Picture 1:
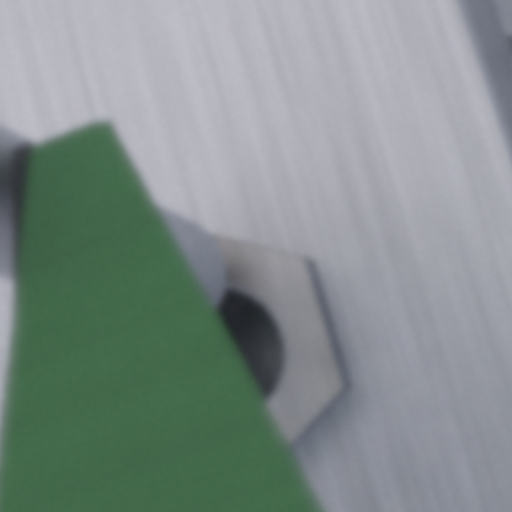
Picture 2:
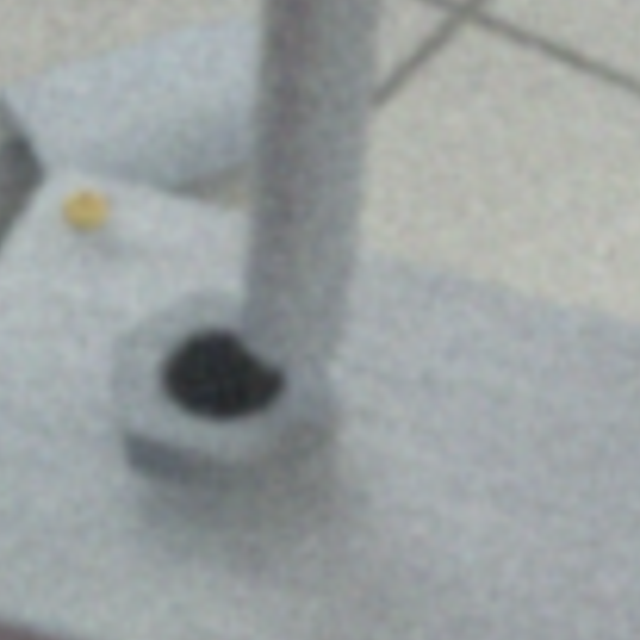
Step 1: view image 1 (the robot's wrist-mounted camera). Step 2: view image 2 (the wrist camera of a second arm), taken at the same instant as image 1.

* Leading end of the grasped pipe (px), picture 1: (171, 274)
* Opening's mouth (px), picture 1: (218, 352)
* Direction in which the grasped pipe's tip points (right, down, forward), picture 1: [0.33, 0.31, 0.89]
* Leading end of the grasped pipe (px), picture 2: (293, 329)
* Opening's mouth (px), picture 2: (223, 372)
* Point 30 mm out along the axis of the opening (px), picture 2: (209, 99)
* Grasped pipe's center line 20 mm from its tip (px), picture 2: (309, 150)
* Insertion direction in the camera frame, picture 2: [-0.05, 0.61, 0.79]
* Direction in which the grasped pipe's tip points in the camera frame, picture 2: [-0.13, 0.59, 0.79]
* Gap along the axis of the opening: 7 mm
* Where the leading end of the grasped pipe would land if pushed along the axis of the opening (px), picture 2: (295, 389)
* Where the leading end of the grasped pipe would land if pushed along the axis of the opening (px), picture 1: (191, 276)
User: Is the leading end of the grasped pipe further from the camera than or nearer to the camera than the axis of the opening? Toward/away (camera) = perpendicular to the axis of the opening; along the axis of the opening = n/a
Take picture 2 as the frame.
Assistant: Nearer
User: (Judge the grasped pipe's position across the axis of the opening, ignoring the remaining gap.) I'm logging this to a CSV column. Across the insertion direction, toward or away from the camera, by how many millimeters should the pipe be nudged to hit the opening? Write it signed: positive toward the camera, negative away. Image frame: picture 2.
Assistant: -2
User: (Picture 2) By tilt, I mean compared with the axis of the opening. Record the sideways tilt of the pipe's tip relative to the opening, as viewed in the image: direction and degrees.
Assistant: Left, 4.3°
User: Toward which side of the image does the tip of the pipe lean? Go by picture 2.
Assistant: Left
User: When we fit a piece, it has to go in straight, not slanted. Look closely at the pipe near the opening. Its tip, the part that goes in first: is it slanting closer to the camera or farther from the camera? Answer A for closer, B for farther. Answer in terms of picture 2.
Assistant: B
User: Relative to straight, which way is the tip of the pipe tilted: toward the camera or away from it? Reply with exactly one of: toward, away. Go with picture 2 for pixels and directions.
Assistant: away
